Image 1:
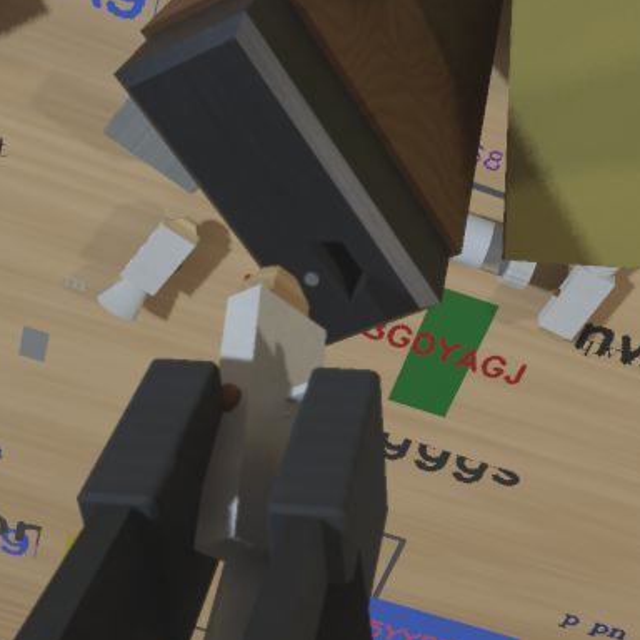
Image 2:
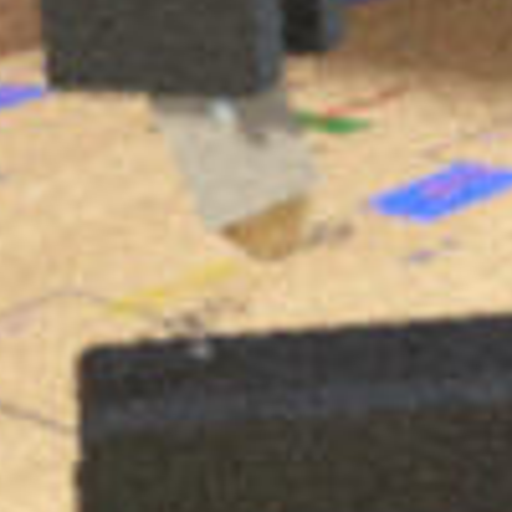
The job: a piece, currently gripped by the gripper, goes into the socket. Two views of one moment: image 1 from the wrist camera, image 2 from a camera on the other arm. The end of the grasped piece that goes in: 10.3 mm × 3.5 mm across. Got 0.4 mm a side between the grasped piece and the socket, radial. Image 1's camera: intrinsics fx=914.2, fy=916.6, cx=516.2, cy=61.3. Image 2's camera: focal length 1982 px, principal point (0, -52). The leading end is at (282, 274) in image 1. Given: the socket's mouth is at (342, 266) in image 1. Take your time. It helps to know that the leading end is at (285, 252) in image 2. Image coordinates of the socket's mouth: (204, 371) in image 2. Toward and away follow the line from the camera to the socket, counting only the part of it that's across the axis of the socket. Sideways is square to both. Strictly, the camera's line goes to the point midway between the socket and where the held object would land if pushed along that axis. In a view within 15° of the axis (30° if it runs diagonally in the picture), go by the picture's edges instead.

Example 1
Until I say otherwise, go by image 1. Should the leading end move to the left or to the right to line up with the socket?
right
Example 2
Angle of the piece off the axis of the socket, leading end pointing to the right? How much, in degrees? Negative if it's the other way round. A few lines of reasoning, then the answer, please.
Leading end at (282, 274)
30 mm back along its center line: (259, 530)
If it were straight, that would be at (193, 482)
The difference has a component of 79.4 px to the right
At about 10.42 px/mm, that's 79.4 / 10.42 = 7.6 mm
Its rear end leans asin(7.6 / 30) = 15° that way, so its leading end points to the left
Answer: -15
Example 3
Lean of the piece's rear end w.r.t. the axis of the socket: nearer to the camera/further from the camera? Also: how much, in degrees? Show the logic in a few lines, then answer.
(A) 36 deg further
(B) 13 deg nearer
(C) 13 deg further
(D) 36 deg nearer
If it were straight, the piece would be seen about 43° from end-on
It's seen about 56° from end-on
Its rear end leans 56 - 43 = 13° further from the camera, so its leading end points nearer to the camera
Answer: C
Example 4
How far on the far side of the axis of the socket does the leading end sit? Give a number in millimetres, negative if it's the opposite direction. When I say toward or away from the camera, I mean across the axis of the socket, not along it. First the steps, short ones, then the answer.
Image 1: leading end at (282, 274), socket at (342, 266)
Image 2: leading end at (285, 252), socket at (204, 371)
Let g be the gap along the axis, d the offset away from image 1's camera, and s the offset to the right in image 1
s ≈ -6.9 mm
In image 1 it looks 3.1 mm out along the axis: 0.66 g + 0.75 d + 0.03 s = 3.1
In image 2 it looks 10.9 mm out along the axis: 0.93 g + 0.26 d - 0.25 s = 10.9
Solving: g = 11.4 mm, d = -5.7 mm
Answer: -5.7
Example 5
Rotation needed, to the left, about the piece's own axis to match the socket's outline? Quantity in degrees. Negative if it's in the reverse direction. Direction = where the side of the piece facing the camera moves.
-1
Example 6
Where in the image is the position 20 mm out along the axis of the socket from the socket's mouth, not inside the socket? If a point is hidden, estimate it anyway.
(305, 374)
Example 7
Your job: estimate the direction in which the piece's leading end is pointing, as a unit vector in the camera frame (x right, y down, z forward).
[-0.11, -0.68, 0.73]
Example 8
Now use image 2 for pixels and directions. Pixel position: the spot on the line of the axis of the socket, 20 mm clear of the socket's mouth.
(188, 176)
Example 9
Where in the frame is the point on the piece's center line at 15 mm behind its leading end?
(225, 116)
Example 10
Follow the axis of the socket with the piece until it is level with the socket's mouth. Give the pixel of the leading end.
(293, 362)
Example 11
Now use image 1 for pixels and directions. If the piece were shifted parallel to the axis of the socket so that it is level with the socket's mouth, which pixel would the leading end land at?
(305, 219)
